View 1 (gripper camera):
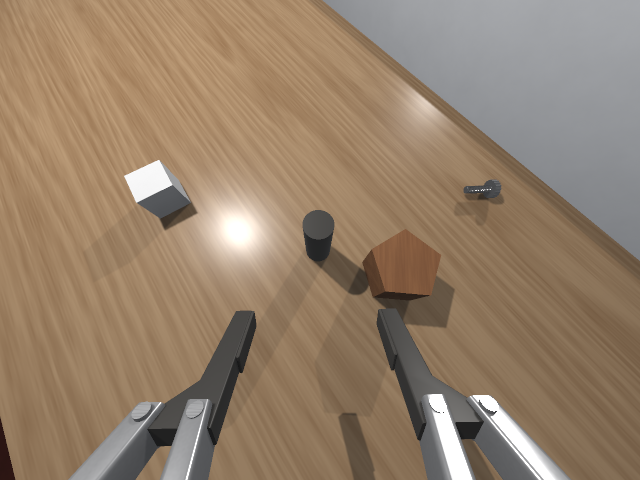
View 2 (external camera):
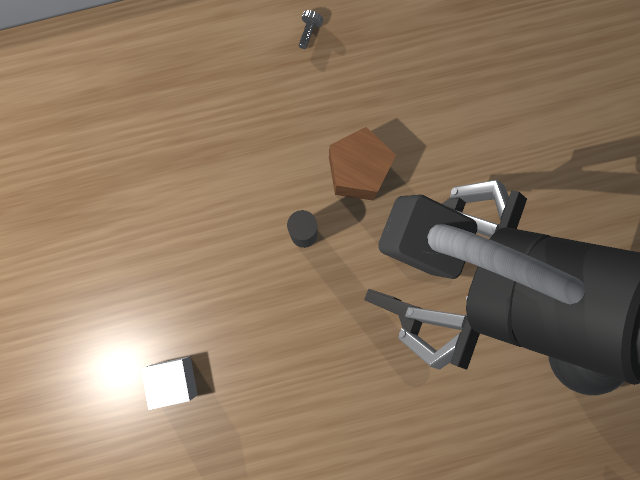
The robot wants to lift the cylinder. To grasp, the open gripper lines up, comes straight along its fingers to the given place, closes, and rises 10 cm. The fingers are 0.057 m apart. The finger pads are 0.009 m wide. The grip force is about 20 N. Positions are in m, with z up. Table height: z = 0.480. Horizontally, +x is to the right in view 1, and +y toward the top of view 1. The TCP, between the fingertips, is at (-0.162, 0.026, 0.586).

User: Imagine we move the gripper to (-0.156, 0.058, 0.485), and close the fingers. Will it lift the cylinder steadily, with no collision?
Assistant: No.

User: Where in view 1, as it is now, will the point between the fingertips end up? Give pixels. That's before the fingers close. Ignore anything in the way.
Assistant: (323, 284)

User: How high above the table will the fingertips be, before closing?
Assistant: 0.005 m
